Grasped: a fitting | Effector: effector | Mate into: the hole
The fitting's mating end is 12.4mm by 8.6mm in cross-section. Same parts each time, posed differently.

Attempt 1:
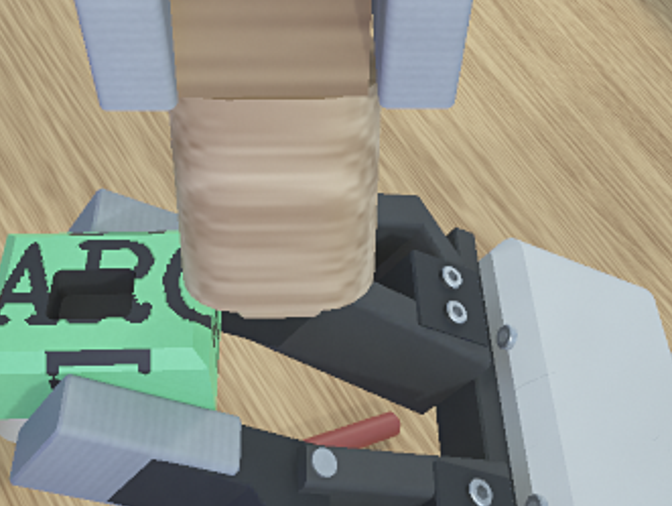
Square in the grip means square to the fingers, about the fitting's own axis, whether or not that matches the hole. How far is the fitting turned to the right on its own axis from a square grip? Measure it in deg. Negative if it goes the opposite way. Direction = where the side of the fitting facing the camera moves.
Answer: 0

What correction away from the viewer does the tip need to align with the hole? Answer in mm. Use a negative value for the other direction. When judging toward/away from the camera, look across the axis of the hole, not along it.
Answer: 8.8

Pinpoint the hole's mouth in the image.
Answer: (91, 293)

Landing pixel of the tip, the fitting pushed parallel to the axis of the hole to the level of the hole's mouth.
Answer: (280, 303)

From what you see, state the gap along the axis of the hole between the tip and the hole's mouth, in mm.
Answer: 1.5 mm

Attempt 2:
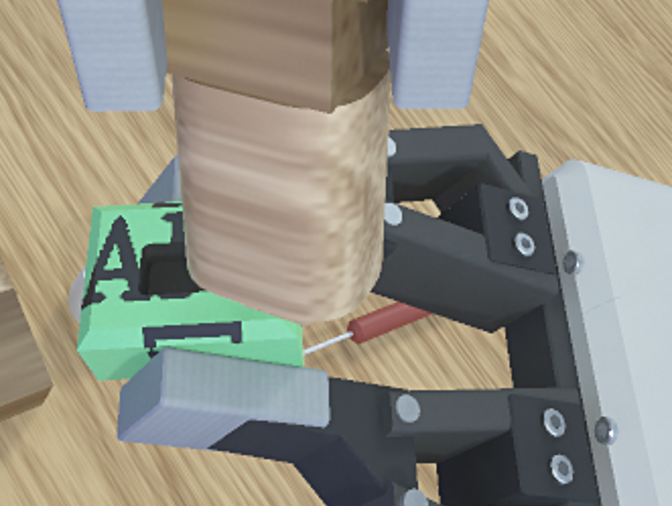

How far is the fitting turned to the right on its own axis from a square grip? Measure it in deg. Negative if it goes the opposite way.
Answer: -26

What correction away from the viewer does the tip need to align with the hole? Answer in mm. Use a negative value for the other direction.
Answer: 12.8

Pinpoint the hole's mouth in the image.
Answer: (179, 267)

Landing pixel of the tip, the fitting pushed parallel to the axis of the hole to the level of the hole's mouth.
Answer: (287, 309)

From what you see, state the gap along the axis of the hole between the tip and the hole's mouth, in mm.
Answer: 4.3 mm
